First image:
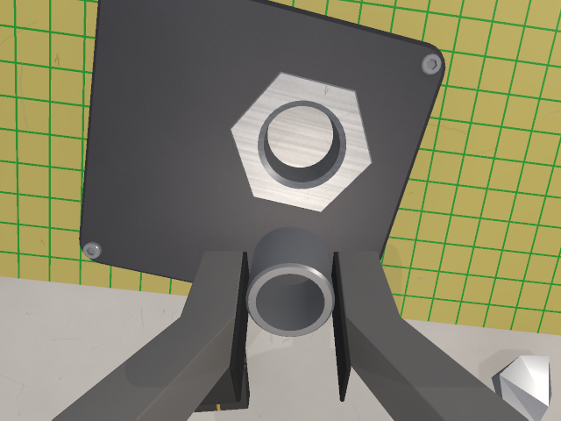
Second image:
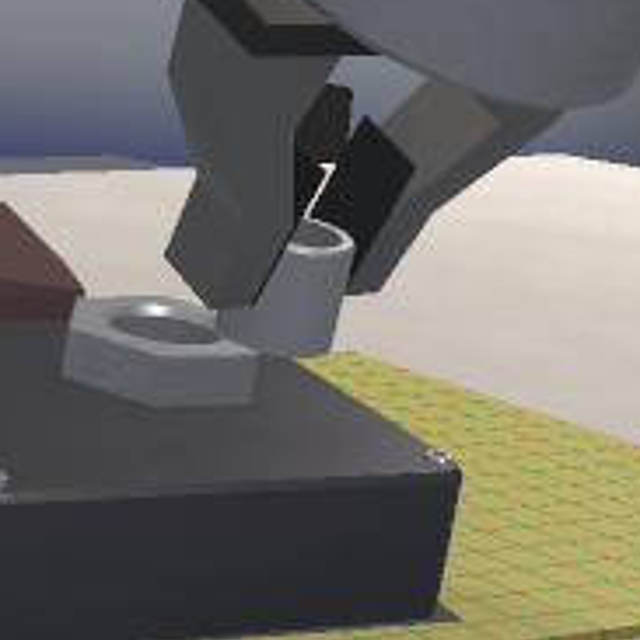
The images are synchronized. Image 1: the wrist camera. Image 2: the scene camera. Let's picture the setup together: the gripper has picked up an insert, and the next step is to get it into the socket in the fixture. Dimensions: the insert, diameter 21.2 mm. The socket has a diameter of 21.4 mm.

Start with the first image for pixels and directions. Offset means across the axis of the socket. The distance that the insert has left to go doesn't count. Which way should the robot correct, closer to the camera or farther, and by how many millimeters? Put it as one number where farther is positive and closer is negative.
-30.6 mm
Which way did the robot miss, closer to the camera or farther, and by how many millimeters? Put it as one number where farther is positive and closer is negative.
+30.6 mm
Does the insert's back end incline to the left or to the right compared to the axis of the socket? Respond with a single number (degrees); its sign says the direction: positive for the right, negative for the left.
0
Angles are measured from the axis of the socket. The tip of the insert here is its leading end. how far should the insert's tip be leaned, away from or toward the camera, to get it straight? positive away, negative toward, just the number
+5°
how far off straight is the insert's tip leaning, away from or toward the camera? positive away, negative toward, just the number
-5°
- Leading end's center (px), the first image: (290, 260)
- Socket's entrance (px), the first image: (302, 146)
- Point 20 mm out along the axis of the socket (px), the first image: (304, 161)
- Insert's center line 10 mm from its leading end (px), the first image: (290, 280)
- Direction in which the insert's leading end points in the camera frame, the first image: [0.00, -0.39, 0.92]
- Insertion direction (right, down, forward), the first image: [0.00, -0.31, 0.95]
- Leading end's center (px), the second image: (272, 334)
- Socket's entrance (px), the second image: (165, 324)
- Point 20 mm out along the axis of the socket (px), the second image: (180, 222)
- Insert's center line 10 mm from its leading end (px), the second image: (284, 282)
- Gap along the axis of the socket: 8.0 mm
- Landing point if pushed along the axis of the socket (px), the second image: (265, 377)
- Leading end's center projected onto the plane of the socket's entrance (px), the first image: (290, 248)
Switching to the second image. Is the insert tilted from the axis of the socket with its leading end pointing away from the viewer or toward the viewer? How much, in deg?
3 deg away
